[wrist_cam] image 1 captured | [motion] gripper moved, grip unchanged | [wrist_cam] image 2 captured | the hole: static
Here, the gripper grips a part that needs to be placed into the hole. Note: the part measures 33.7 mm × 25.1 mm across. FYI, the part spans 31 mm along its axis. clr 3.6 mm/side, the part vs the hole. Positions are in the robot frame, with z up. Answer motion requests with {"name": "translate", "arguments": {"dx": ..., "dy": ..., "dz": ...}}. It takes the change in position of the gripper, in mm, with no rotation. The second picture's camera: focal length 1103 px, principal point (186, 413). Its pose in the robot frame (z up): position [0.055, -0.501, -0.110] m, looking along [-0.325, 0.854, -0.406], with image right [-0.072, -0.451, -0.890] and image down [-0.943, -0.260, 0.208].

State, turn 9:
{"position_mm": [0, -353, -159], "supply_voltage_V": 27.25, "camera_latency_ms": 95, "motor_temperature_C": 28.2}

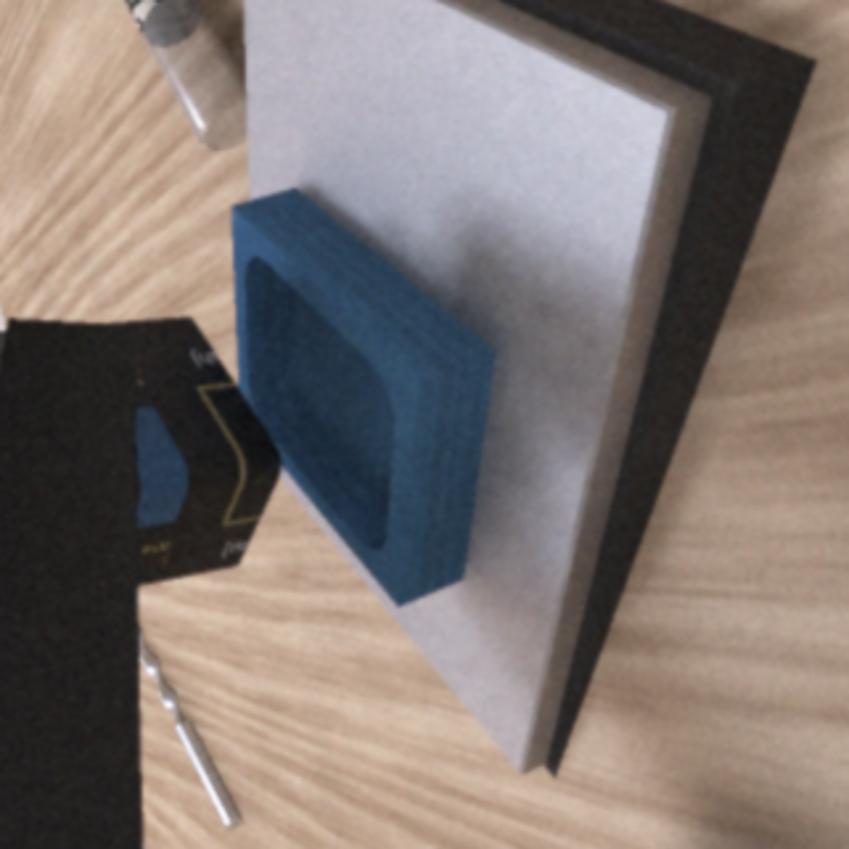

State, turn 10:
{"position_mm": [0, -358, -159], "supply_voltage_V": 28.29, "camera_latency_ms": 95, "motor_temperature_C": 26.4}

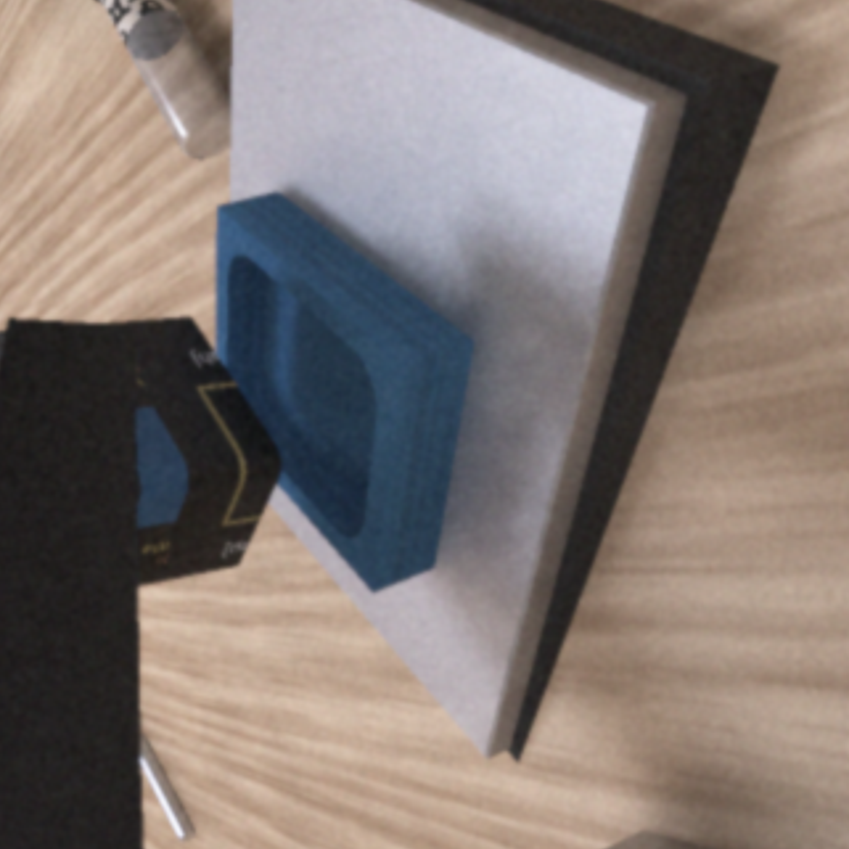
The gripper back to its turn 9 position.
{"name": "translate", "arguments": {"dx": 0, "dy": 5, "dz": 0}}

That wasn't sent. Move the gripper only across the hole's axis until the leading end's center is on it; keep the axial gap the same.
{"name": "translate", "arguments": {"dx": 6, "dy": -6, "dz": 1}}
